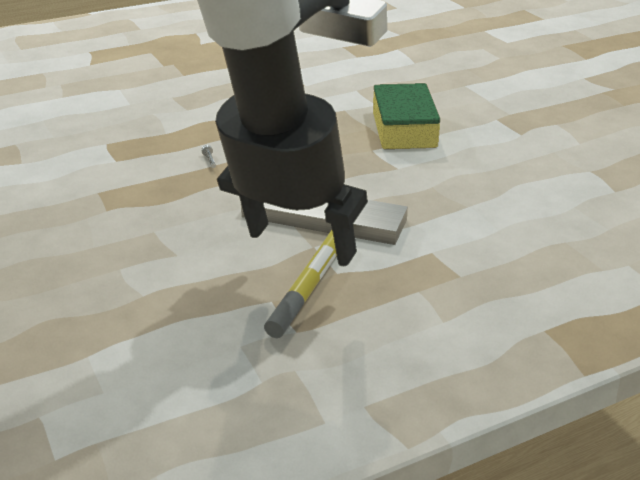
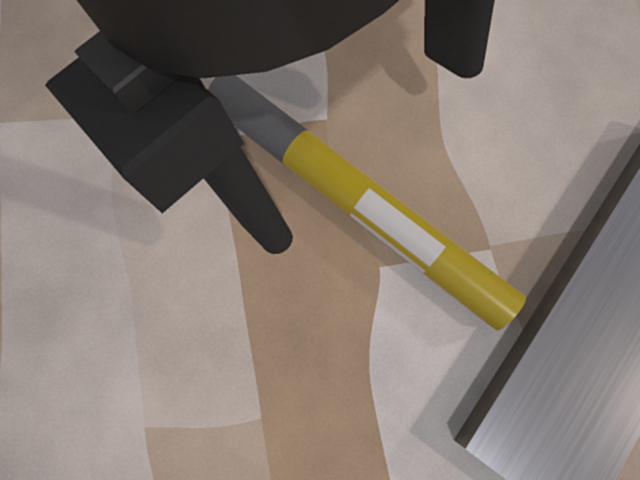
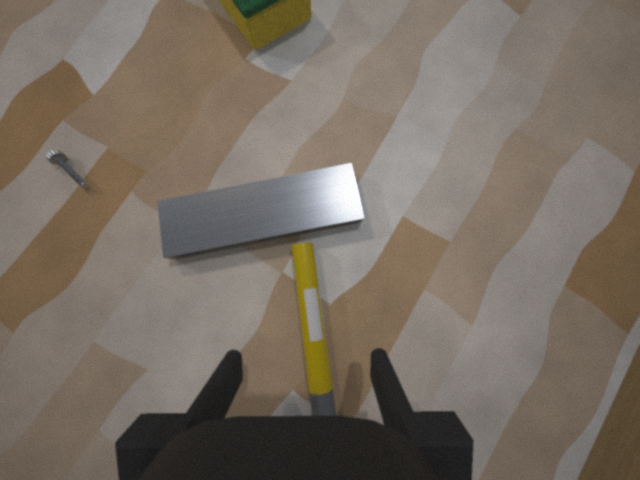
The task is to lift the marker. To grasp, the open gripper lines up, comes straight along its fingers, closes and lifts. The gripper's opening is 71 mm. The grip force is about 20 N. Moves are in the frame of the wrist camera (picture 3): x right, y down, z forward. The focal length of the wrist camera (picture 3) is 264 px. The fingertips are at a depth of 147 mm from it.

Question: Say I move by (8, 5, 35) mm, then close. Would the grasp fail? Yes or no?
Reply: No

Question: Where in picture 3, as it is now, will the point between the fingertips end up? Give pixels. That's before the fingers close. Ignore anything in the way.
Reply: (320, 349)

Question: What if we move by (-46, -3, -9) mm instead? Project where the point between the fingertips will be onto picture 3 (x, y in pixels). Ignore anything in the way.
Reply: (217, 369)

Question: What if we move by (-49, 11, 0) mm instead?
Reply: (217, 385)
